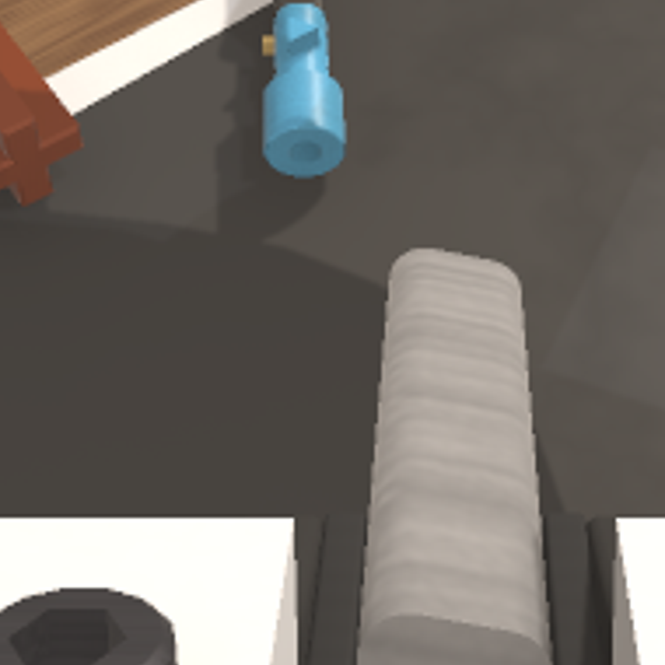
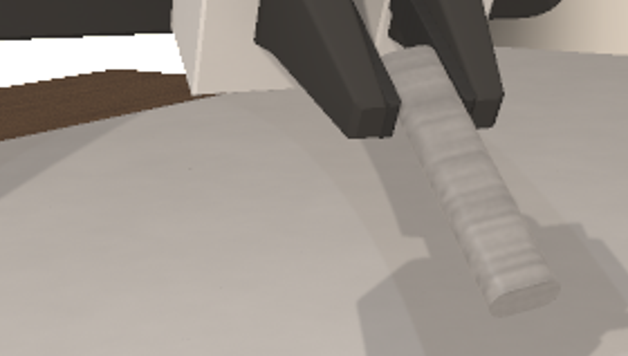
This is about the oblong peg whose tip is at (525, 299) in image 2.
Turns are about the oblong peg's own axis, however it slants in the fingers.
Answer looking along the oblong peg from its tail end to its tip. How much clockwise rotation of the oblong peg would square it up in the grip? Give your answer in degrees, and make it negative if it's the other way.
-12

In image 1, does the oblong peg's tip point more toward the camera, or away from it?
Away
